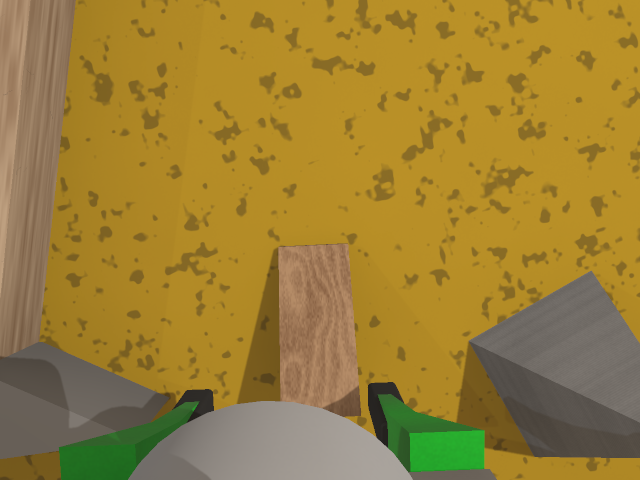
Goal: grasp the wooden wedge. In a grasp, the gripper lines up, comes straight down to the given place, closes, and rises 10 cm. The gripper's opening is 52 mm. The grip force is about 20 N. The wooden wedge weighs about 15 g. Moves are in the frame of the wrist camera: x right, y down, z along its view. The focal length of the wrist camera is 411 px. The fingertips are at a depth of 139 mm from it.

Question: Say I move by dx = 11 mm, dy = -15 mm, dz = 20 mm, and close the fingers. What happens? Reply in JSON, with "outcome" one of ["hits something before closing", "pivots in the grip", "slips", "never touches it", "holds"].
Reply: {"outcome": "holds"}

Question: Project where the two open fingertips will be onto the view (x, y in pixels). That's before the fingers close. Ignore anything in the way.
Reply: (254, 344) and (389, 339)

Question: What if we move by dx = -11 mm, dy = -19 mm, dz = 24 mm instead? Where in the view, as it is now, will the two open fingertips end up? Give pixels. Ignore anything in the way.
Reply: (200, 331) and (331, 326)

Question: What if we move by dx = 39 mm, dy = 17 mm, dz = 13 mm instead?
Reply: (329, 433) and (469, 428)

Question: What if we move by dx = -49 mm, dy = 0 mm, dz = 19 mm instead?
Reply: (100, 382) and (235, 377)
